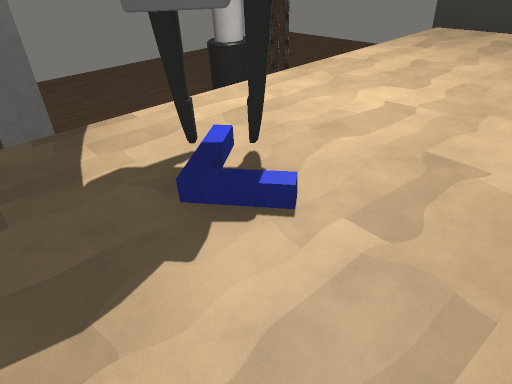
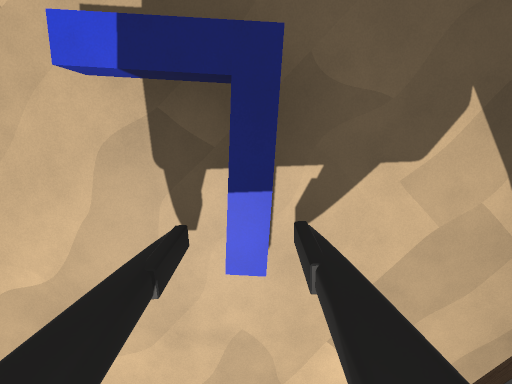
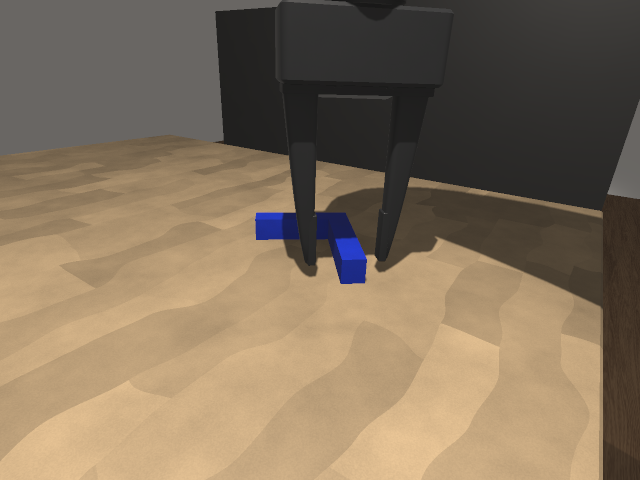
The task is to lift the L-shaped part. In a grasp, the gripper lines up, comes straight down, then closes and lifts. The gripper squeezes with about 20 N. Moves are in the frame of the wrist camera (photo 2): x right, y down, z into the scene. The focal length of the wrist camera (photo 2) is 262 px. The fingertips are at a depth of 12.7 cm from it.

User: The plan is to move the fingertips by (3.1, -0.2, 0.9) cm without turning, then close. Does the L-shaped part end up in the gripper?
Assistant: No.

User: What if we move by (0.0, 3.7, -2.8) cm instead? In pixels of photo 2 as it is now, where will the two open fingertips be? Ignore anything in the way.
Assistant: (169, 344) and (304, 341)

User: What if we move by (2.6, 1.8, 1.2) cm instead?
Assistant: (244, 264) and (340, 261)

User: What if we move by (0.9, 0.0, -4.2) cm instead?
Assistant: (183, 257) and (341, 252)

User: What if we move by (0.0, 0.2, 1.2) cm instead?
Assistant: (194, 235) and (290, 232)
